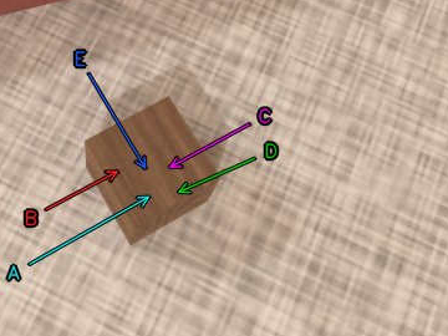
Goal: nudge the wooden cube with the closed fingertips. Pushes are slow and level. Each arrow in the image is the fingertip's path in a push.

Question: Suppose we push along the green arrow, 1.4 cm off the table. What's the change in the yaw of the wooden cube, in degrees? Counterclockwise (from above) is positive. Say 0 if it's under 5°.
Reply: -18

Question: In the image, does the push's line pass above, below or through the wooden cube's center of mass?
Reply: Below it

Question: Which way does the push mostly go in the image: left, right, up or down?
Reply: left

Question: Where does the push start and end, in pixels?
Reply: From (254, 158) to (179, 192)
